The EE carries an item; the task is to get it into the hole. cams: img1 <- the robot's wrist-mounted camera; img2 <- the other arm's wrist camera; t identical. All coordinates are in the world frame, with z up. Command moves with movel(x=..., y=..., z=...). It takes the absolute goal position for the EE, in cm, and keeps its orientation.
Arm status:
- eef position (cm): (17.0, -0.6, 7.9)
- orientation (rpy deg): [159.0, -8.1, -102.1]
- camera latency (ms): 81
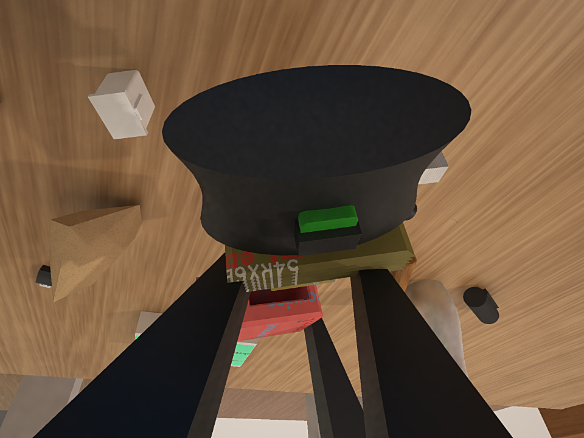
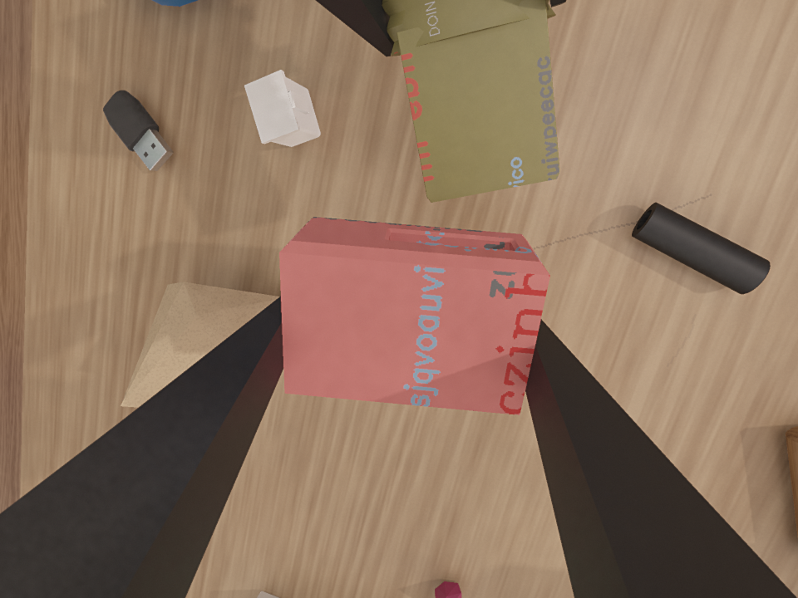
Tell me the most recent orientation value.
[159.0, -8.1, -102.1]
